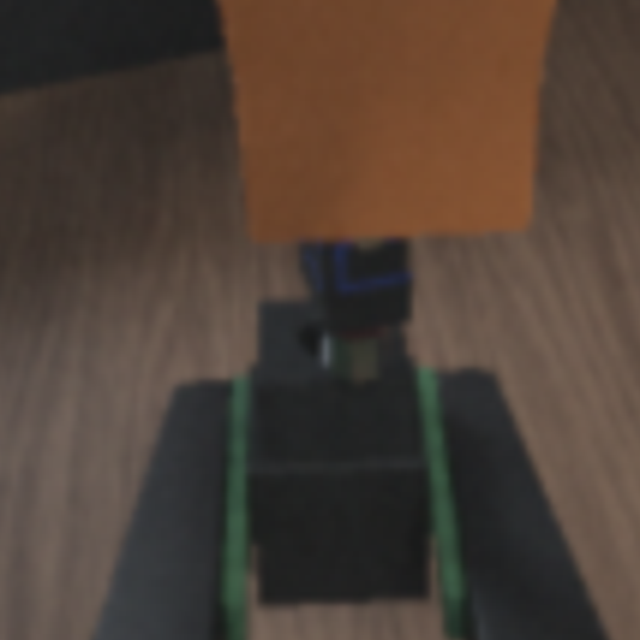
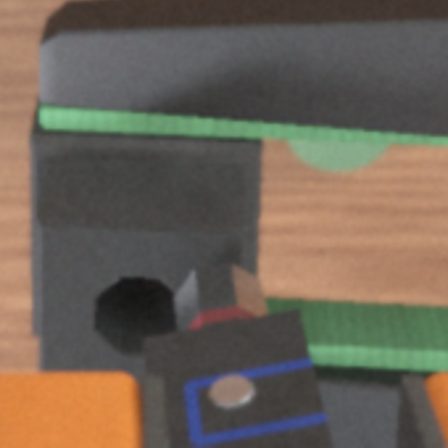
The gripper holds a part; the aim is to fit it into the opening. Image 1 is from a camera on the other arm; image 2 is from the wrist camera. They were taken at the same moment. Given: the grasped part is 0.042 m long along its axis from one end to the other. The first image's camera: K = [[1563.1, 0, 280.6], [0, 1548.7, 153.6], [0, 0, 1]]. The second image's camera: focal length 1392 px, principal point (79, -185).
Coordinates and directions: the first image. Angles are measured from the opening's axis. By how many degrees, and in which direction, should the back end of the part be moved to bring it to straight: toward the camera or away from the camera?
4°, away from the camera
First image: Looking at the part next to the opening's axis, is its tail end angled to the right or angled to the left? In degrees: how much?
0 degrees
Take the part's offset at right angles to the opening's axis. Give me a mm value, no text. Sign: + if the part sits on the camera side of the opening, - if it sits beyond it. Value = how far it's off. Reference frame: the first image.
5.5
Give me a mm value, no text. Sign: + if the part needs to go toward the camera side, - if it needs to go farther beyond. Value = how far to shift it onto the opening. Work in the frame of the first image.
-5.5
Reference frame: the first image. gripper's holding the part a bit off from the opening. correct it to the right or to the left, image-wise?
to the left
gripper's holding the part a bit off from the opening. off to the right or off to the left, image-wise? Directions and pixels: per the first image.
to the right
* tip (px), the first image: (357, 361)
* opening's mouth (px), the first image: (331, 336)
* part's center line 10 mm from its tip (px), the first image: (353, 278)
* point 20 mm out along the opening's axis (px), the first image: (322, 160)
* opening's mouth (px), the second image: (140, 317)
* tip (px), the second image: (220, 300)
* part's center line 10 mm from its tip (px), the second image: (236, 397)
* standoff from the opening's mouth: 1.0 mm
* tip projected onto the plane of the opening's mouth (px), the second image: (220, 292)
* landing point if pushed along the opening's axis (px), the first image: (357, 369)
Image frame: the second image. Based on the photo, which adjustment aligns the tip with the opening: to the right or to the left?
left
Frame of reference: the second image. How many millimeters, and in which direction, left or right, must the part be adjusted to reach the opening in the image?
5.6 mm, left
